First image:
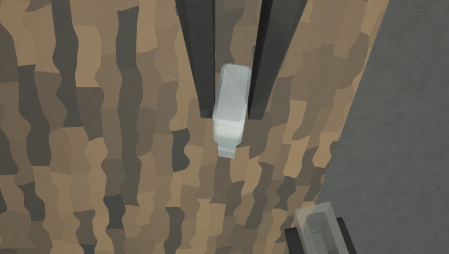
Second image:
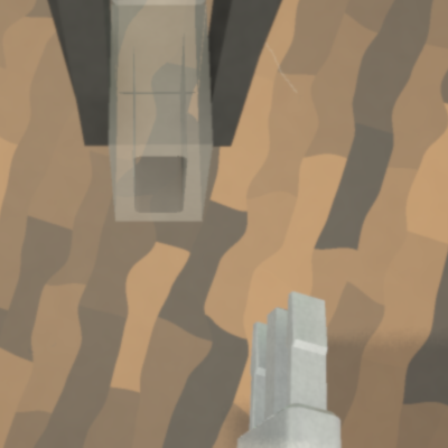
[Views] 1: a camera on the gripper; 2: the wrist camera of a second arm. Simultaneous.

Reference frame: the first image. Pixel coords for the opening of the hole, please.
x=322, y=237
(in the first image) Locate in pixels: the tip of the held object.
x=229, y=139
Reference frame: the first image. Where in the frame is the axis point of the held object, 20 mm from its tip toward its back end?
x=230, y=117
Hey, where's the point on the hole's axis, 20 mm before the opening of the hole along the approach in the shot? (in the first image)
x=329, y=217
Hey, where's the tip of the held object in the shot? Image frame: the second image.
x=287, y=313
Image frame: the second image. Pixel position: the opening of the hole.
x=159, y=186
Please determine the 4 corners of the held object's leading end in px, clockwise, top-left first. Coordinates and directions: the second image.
x=252, y=324, x=292, y=291, x=325, y=300, x=283, y=333
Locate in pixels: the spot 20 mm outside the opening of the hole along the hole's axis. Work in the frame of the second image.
x=161, y=334
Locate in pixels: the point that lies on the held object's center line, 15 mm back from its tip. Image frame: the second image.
x=286, y=395
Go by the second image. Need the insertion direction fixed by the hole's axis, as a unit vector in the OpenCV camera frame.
[0.00, -0.89, 0.45]
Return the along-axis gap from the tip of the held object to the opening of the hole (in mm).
4
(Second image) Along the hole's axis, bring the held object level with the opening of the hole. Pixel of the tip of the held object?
x=285, y=291
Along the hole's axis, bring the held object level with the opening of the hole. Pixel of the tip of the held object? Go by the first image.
x=230, y=144
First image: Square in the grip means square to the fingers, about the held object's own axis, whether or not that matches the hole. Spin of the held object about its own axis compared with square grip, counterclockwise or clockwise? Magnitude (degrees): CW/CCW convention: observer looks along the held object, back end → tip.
8° clockwise
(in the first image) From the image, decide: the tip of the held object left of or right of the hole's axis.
Left
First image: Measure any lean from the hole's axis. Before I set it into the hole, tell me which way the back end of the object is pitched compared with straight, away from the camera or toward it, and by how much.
Toward the camera by 8°
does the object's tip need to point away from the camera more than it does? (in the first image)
no
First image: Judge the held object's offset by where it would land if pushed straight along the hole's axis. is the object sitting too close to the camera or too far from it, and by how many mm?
too far from the camera, 36 mm
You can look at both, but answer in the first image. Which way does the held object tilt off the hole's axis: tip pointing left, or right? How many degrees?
8° left
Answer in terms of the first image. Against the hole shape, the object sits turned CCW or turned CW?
CW
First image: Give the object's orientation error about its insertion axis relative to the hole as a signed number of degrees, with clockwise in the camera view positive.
20°
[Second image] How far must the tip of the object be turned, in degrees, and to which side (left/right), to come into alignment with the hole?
5 degrees, left
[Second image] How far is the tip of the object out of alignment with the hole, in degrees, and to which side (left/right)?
5 degrees, right
